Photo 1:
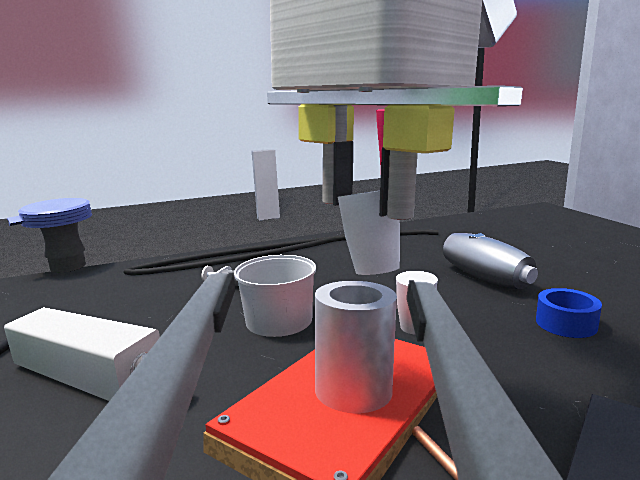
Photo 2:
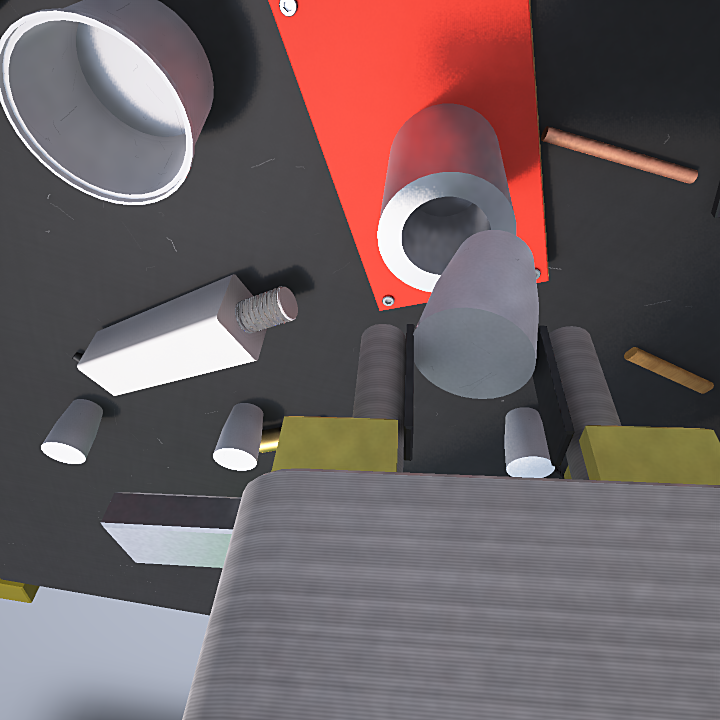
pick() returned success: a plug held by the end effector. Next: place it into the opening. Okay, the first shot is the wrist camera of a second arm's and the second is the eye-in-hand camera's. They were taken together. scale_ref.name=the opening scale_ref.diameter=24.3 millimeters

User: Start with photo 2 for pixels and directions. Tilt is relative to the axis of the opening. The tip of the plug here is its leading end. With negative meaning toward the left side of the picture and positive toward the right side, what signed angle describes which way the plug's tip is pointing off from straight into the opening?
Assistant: +12°
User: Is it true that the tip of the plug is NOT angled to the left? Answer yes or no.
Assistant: yes
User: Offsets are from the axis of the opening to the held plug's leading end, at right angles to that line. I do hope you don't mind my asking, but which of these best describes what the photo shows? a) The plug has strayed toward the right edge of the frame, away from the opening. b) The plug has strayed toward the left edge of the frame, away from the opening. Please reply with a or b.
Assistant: a
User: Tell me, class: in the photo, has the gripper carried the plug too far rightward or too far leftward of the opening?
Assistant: It has carried it too far rightward.
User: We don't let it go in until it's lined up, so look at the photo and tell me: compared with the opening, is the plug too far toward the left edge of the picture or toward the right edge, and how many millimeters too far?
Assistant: Toward the right edge, 11.6 mm
